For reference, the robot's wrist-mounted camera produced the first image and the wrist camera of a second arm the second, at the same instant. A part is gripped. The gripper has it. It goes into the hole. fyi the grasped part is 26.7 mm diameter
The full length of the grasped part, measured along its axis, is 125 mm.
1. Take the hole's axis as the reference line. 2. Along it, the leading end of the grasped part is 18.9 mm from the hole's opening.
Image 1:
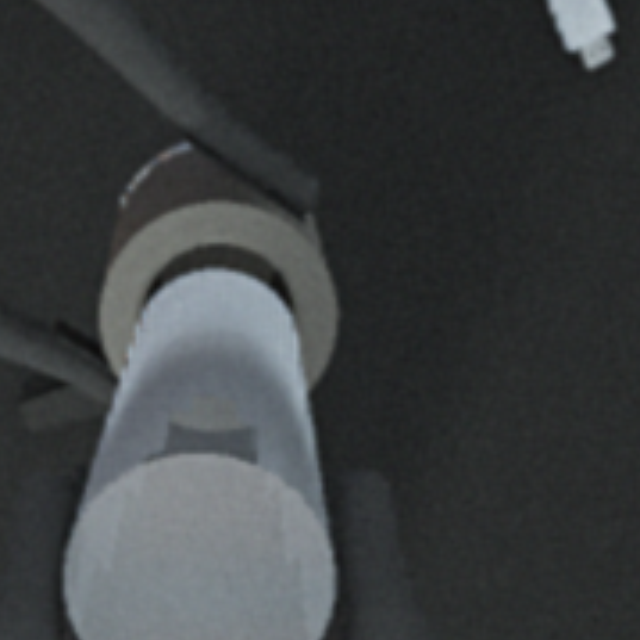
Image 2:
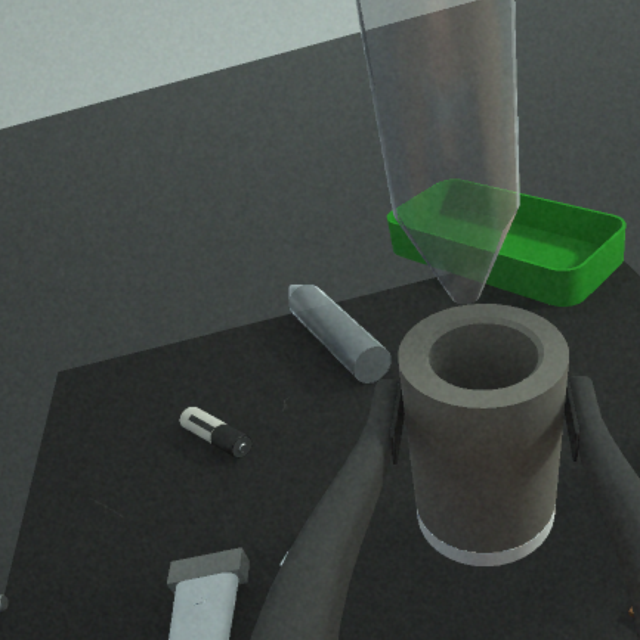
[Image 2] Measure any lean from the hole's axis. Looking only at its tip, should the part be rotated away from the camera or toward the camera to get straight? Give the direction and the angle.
Toward the camera, 4°

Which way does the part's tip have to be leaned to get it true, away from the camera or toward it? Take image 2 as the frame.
Toward

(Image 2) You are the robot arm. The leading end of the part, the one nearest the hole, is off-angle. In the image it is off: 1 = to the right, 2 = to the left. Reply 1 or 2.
1

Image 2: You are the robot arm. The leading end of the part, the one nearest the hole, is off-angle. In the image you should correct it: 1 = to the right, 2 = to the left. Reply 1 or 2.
2

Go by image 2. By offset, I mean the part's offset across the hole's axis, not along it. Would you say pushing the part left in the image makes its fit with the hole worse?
Yes

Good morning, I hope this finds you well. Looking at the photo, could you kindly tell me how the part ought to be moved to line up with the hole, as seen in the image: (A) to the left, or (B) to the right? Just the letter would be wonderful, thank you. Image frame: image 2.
B

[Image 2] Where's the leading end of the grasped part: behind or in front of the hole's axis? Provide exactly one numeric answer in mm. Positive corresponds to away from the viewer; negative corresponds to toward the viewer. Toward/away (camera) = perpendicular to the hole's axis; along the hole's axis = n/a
-3
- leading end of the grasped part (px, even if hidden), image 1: (218,321)
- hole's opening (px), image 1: (218,319)
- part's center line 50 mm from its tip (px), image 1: (212,393)
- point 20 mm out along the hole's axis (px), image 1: (220,352)
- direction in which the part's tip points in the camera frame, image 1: [0.00, -0.29, 0.96]
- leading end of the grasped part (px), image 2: (465,295)
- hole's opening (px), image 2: (483,350)
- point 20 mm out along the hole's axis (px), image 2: (482,284)
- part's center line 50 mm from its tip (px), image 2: (443,73)
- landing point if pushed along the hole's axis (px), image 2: (467,358)
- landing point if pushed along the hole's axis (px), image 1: (216,292)

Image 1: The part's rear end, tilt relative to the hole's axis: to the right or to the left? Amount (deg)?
left, 1°

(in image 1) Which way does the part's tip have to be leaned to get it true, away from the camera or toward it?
Toward
